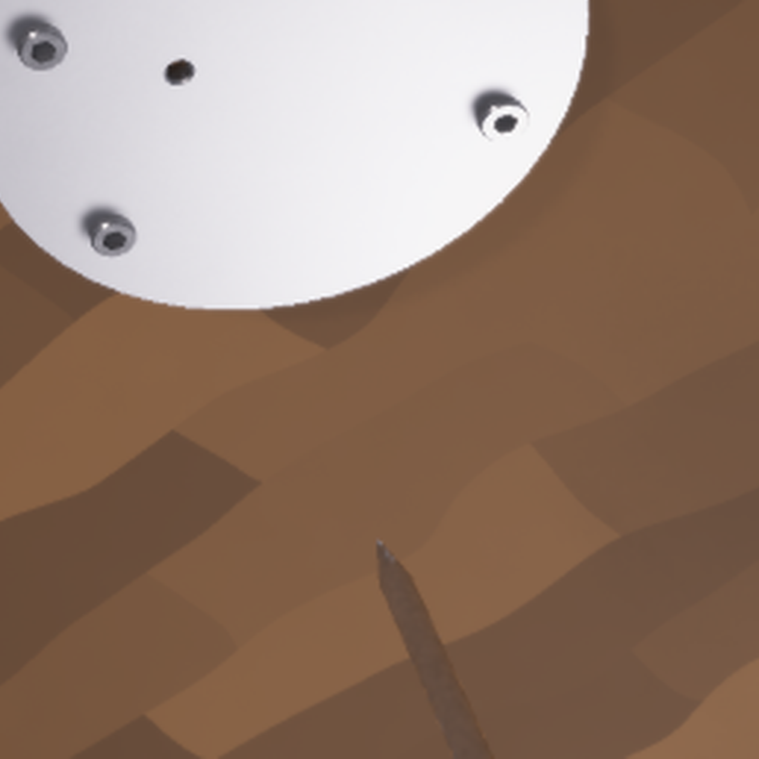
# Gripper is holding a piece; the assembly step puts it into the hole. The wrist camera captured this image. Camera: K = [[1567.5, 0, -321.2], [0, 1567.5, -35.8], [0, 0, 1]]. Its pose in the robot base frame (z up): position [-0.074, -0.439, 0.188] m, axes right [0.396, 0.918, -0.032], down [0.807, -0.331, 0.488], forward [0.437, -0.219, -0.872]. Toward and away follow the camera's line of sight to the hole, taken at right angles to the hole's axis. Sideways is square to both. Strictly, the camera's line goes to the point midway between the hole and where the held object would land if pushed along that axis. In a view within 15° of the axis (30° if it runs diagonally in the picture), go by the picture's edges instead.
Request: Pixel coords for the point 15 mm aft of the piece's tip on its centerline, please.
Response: [451, 708]
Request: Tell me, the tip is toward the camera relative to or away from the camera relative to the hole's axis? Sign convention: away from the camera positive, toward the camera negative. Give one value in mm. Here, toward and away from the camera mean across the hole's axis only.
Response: -2
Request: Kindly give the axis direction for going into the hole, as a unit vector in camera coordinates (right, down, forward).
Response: [0.03, -0.49, 0.87]
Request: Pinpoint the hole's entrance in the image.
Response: [179, 72]
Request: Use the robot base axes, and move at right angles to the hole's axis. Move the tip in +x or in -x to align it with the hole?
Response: +x
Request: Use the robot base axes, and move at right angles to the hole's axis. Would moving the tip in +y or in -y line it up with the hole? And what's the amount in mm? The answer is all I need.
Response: +y, 1 mm
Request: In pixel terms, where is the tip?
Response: [378, 542]
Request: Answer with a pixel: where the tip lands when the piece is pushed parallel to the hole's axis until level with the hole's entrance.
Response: [166, 62]
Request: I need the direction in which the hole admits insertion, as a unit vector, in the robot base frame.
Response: [0.00, 0.00, -1.00]
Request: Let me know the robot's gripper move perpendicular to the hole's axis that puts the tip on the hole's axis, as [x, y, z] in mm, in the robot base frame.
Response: [2.0, 1.0, 0.0]
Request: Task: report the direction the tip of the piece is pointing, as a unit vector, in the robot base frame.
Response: [0.00, 0.00, -1.00]
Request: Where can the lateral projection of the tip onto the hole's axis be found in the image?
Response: [396, 555]
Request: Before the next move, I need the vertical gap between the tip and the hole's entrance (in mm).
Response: 72 mm
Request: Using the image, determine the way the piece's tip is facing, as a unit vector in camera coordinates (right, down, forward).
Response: [0.03, -0.49, 0.87]
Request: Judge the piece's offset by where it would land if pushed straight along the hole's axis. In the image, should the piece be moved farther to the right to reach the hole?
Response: Yes
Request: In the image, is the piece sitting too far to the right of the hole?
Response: No
